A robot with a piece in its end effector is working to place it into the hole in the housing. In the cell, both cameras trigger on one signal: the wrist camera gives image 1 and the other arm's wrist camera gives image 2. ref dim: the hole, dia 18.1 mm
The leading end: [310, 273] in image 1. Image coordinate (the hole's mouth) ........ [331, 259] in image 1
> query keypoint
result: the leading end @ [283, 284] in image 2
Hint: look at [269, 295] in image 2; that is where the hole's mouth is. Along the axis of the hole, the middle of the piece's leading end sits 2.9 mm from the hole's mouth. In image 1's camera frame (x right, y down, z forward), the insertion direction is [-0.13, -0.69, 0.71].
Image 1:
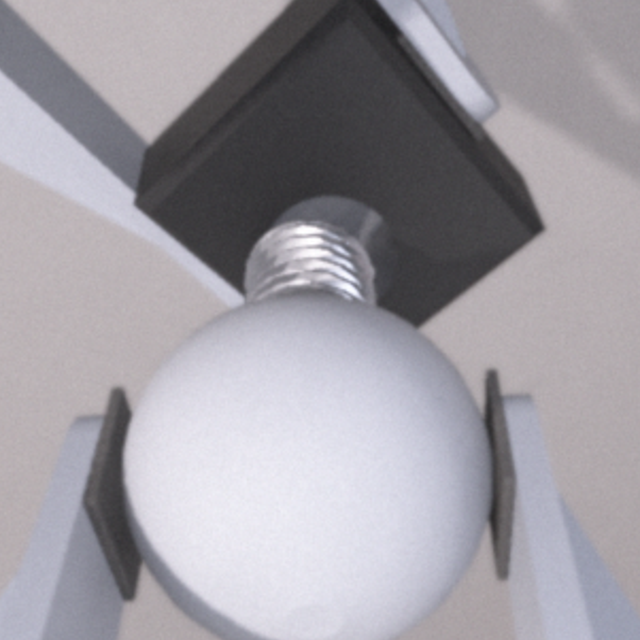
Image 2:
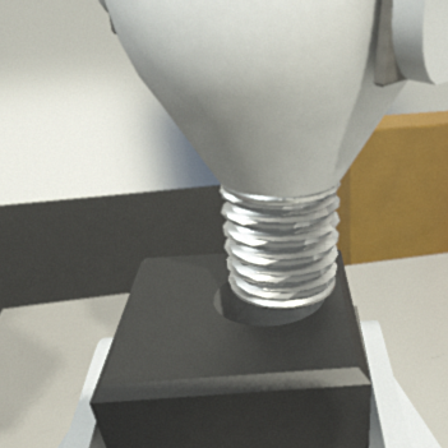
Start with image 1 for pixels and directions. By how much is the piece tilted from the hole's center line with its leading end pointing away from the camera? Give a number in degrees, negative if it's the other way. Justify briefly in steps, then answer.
If it were straight, the piece would be seen about 30° from end-on
It's seen about 32° from end-on
Its tail end leans 32 - 30 = 2° further from the camera, so its leading end points nearer to the camera
So: -2
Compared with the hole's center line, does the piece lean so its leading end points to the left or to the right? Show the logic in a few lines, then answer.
Leading end at [310, 273]
50 mm back along its center line: [313, 559]
If it were straight, that would be at [327, 547]
The difference has a component of 15.6 px to the left
At about 10.56 px/mm, that's 15.6 / 10.56 = 1.5 mm
Its tail end leans asin(1.5 / 50) = 2° that way, so its leading end points to the right
So: Right
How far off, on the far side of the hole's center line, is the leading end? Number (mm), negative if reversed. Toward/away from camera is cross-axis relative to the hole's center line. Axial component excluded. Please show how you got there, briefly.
Image 1: leading end at [310, 273], hole at [331, 259]
Image 2: leading end at [283, 284], hole at [269, 295]
Let g be the gap along the axis, d the offset away from image 1's camera, and s the offset to the right in image 1
s ≈ -2.9 mm
In image 1 it looks 1.5 mm out along the axis: 0.5 g + 0.87 d + 0.02 s = 1.5
In image 2 it looks 1.6 mm out along the axis: 0.87 g + 0.37 d + 0.34 s = 1.6
Solving: g = 2.9 mm, d = 0.1 mm
So: 0.1
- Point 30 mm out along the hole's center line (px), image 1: [344, 396]
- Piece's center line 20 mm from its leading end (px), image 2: [279, 152]
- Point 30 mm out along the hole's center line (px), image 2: [250, 92]
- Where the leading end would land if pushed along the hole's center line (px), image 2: [284, 300]
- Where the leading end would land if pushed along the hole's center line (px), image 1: [309, 262]
